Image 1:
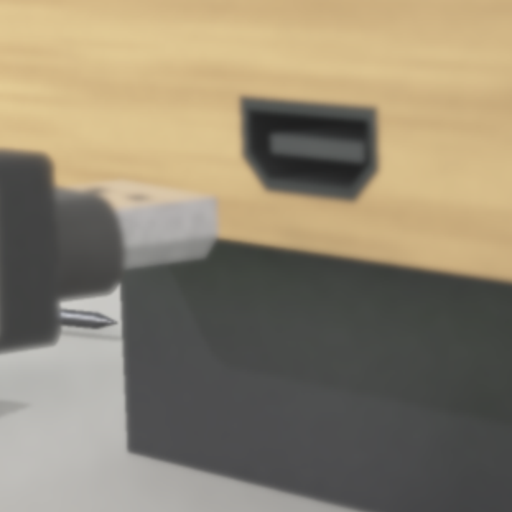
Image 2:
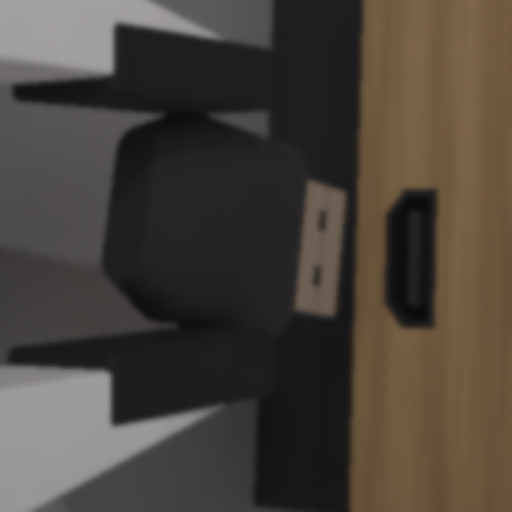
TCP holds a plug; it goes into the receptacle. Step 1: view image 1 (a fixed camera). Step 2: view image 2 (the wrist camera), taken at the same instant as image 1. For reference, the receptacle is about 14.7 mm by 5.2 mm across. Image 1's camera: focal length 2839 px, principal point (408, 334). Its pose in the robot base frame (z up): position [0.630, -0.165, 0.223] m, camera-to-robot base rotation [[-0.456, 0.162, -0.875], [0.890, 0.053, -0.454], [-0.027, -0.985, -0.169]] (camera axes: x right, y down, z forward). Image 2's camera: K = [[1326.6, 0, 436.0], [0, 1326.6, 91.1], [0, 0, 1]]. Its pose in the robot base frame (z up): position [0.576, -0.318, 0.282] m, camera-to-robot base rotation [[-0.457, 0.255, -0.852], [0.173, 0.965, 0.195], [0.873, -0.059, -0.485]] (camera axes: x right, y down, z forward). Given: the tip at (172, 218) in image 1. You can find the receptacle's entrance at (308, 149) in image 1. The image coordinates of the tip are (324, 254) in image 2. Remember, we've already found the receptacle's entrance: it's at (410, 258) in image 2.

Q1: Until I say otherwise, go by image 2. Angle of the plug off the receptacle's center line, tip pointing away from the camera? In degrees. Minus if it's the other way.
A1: -1

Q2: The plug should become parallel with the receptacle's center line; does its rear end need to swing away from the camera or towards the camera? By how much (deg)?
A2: Towards, 1 degree

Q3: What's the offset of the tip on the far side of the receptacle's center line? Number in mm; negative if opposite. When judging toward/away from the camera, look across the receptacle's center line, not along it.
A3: +4

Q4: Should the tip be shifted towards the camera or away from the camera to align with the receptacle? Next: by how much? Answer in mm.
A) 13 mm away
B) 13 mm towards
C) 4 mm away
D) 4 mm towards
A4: D

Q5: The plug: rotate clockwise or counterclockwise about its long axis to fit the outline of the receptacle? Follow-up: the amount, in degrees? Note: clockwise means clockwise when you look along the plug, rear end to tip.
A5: 0 degrees

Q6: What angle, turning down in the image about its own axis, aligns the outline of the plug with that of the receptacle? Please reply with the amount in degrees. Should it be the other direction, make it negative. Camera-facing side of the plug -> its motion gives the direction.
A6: 0

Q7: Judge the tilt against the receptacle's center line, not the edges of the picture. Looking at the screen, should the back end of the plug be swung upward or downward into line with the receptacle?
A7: downward

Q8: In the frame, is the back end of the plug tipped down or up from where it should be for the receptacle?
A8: up
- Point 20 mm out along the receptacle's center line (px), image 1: (82, 174)
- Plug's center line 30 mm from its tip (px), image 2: (145, 206)
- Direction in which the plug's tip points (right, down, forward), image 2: [0.50, 0.25, 0.83]
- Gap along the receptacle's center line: 13 mm
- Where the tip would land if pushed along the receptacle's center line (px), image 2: (382, 258)
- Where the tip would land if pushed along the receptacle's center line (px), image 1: (310, 201)

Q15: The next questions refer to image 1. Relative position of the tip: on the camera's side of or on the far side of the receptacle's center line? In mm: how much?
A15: Far side, 1 mm

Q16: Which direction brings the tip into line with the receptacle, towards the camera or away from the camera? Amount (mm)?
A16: Towards, 1 mm
